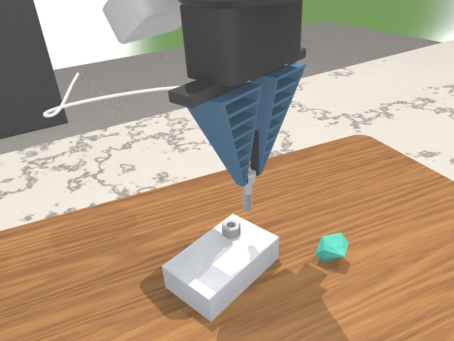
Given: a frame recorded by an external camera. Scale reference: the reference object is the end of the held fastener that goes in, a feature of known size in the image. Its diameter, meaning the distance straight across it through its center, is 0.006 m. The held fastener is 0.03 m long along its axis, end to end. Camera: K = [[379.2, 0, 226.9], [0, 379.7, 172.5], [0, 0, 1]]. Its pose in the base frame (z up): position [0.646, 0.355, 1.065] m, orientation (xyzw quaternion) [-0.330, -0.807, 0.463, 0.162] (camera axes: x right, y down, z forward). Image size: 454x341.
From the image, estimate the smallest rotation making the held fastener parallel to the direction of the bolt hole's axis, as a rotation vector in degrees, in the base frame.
[3, 0, 0]
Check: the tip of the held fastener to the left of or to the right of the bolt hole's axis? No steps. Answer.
right
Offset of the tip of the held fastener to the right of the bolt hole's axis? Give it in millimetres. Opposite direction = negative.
11.7
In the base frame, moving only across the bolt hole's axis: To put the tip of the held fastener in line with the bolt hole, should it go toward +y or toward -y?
-y
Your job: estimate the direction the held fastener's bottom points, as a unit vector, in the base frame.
[0.01, -0.05, -1.00]
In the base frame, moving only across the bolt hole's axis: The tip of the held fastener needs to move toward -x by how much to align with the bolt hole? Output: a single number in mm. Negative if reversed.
-3.5
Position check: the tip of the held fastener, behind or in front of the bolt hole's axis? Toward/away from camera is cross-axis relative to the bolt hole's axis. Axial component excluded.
in front
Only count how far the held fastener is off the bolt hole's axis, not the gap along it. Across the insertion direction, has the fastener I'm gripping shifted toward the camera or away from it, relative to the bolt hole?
It has shifted toward the camera.
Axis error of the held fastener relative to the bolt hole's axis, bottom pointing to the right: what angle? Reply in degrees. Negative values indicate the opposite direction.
-2
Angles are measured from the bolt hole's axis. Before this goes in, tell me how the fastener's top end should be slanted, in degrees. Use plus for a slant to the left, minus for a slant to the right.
+2°
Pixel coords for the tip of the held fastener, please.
(247, 209)
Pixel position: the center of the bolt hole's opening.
(231, 224)
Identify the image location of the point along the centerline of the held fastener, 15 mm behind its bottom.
(247, 191)
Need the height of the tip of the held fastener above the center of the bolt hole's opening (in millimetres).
18.6 mm
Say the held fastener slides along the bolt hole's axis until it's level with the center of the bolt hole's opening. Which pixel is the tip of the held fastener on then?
(247, 230)
